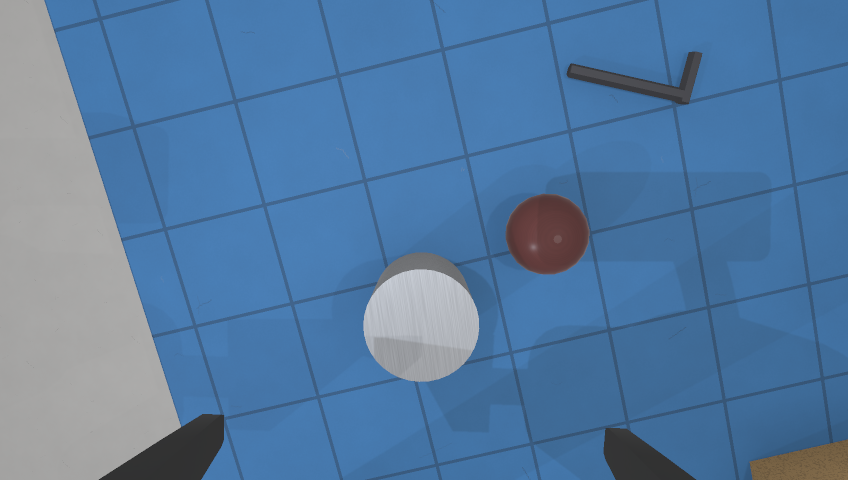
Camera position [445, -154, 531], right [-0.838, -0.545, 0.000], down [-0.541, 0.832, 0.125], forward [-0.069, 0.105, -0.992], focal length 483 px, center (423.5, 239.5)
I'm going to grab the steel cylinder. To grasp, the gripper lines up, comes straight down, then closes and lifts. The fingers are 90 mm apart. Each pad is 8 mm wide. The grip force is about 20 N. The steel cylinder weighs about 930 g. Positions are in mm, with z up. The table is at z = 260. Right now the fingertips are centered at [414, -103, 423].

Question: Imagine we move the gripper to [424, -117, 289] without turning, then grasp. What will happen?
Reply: It slips out as the fingers close.
